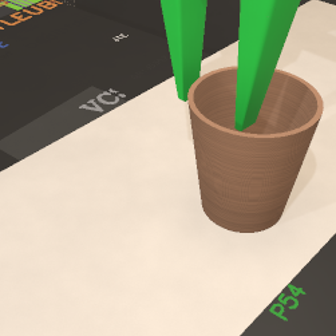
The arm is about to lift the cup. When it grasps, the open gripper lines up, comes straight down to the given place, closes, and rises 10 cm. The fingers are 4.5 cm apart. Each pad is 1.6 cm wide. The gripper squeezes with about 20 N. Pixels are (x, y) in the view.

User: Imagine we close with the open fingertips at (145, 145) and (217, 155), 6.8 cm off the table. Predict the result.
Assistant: A finger hits the cup on the way in.
